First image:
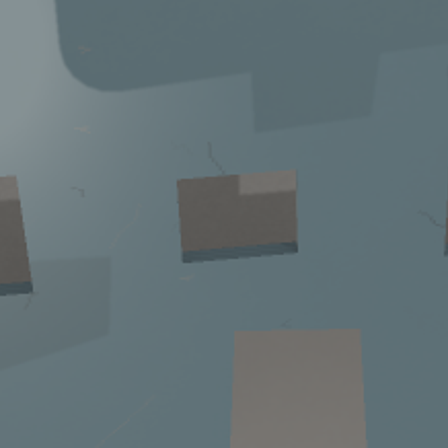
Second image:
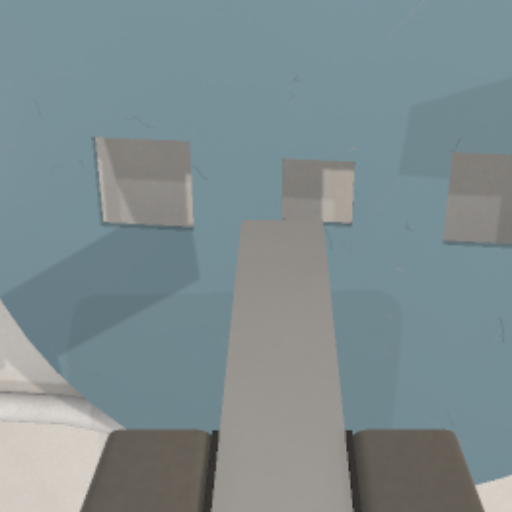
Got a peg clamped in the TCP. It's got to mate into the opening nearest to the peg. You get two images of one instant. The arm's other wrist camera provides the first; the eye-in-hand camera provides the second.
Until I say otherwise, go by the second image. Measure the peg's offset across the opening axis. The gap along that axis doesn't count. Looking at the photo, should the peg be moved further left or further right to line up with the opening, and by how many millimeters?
Further right, 3.9 mm
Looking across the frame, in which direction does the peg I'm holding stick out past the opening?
To the left.
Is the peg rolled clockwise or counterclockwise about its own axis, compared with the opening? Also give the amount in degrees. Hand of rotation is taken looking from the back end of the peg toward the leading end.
0°
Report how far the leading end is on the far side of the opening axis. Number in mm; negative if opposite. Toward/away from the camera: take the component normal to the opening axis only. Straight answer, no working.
+0.9
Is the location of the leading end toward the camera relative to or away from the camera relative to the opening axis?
Away
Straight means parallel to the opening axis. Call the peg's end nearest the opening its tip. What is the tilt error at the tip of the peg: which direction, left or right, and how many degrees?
Left, 6°
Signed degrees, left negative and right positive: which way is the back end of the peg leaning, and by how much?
+6°
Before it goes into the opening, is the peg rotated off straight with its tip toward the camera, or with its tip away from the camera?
It's rotated with its tip toward the camera.
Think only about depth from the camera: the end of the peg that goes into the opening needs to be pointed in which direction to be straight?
Away from the camera
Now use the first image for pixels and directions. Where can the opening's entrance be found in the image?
(238, 217)
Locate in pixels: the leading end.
(298, 375)
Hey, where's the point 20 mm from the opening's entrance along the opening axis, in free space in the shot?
(255, 379)
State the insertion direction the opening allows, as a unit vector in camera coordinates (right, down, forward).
[-0.11, -0.54, 0.83]
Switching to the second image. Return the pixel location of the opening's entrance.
(317, 193)
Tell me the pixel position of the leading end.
(282, 253)
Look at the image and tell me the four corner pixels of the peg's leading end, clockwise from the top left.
(241, 219), (323, 219), (320, 286), (243, 286)
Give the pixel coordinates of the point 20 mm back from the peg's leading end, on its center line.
(282, 353)
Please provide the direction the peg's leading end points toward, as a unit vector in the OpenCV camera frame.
[0.00, -0.44, 0.90]
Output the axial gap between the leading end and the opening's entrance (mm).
20.2
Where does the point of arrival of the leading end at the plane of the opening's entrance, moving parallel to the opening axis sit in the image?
(294, 194)
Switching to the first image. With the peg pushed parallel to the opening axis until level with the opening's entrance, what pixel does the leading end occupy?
(277, 211)
